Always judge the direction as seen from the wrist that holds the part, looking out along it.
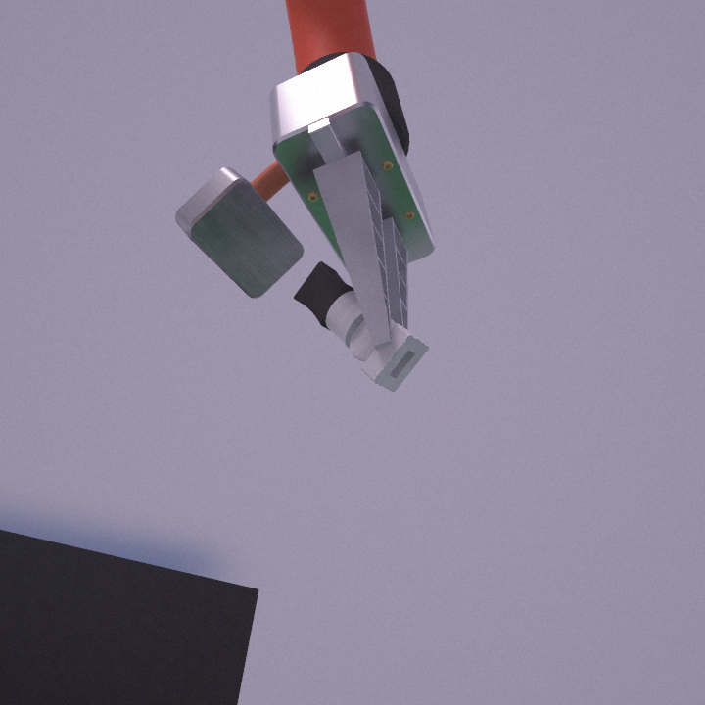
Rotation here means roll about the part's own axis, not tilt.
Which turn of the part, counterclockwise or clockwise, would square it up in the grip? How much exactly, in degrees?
counterclockwise, 16°
